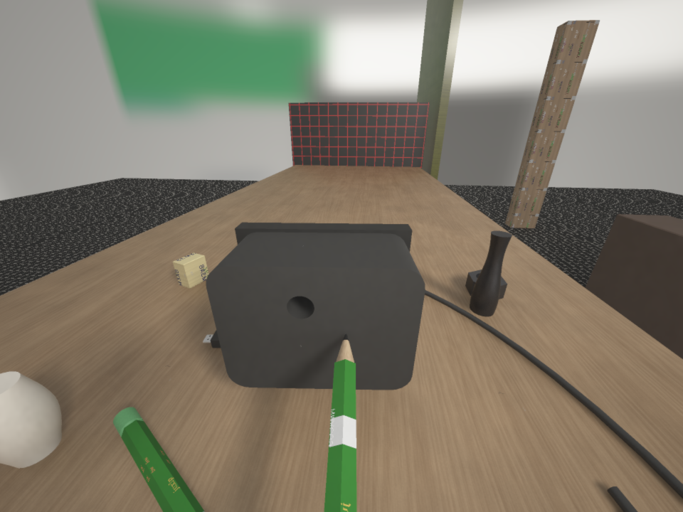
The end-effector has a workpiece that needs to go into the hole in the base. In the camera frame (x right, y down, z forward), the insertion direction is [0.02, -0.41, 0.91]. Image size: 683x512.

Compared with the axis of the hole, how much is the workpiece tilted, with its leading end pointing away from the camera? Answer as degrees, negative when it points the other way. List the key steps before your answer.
Leading end at (346, 334)
50 mm back along its center line: (342, 450)
If it were straight, that would be at (344, 442)
The difference has a component of 9.4 px away from the camera
At about 1.86 px/mm, that's 9.4 / 1.86 = 5.1 mm
Its tail end leans asin(5.1 / 50) = 6° that way, so its leading end points toward the camera
=> -6
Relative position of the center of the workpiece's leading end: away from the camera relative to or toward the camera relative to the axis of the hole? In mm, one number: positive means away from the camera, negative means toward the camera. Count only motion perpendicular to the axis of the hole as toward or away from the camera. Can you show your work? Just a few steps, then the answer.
Leading end at (346, 334), hole at (300, 307)
Gap along the axis ≈ 0.2 mm
Pushed straight in, it lands at (346, 334)
Its miss has a component of 21.0 px away from the camera
Scale that way ≈ 1.64 px/mm
Offset = 21.0 / 1.64 = 12.8 mm
=> 12.8
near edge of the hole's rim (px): (301, 296)
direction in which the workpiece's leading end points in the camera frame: [0.03, -0.50, 0.87]
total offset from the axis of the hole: 27.0 mm
